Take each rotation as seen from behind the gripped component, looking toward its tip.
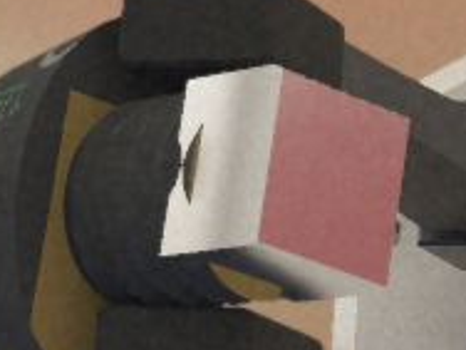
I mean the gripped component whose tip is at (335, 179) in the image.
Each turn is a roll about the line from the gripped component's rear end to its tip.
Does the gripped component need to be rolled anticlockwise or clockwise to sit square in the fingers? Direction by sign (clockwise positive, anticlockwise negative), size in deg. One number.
6
